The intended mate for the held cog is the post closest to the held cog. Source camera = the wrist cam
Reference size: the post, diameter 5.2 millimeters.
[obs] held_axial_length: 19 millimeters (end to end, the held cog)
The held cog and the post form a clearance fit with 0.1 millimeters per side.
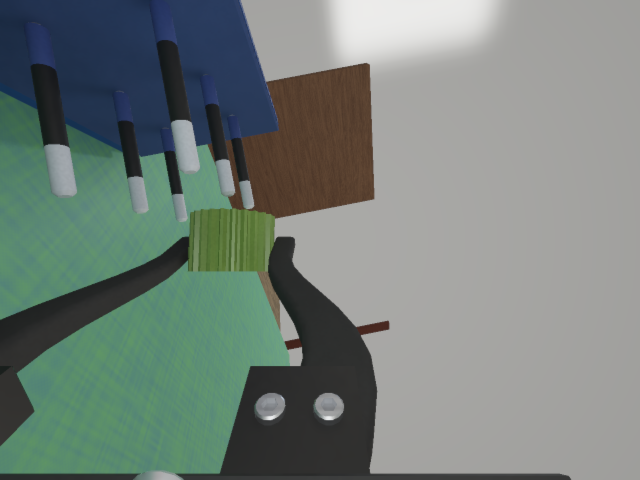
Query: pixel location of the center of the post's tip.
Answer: (228, 195)
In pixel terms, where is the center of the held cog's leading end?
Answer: (234, 216)
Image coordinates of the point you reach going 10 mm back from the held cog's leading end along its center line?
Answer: (233, 244)
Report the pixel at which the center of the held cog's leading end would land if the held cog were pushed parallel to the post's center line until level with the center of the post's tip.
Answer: (229, 191)
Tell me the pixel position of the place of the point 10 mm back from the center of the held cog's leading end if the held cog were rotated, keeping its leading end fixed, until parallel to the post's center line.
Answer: (239, 243)
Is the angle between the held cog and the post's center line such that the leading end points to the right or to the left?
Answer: right
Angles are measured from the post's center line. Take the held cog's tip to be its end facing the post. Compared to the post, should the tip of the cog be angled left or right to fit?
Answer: Left.
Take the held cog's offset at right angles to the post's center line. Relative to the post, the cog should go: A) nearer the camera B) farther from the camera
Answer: B
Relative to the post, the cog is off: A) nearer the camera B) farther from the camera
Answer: A
